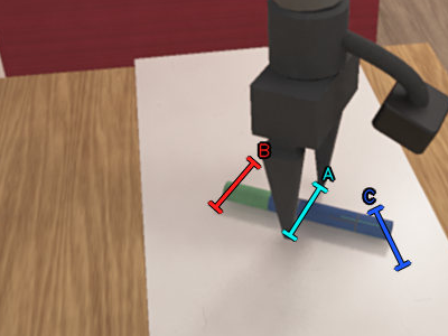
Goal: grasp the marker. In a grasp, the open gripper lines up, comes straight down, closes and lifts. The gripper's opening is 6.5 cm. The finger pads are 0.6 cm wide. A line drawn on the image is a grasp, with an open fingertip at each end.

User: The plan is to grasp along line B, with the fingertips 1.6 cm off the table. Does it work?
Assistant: No.
